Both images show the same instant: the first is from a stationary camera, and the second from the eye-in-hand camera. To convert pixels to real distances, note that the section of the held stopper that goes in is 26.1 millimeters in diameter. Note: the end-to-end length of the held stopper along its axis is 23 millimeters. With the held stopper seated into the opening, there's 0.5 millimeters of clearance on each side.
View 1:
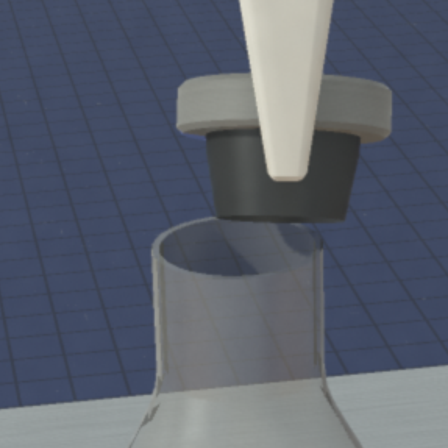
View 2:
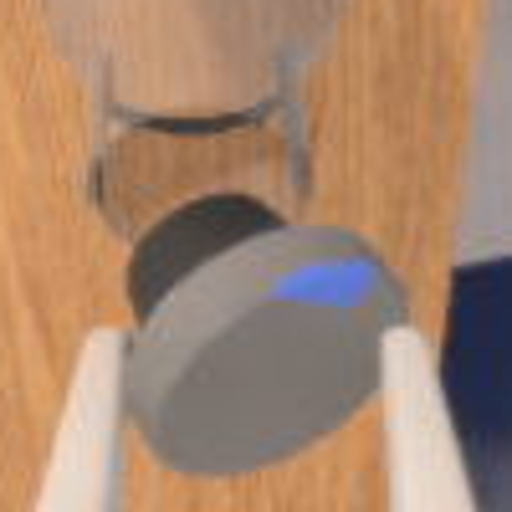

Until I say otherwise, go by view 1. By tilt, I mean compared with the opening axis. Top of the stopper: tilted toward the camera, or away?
Away

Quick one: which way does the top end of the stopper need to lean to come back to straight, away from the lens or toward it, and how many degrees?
Toward the lens, 25°

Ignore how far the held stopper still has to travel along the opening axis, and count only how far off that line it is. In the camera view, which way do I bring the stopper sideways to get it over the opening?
To the left

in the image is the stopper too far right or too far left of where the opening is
too far right

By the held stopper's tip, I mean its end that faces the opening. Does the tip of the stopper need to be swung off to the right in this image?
Yes.
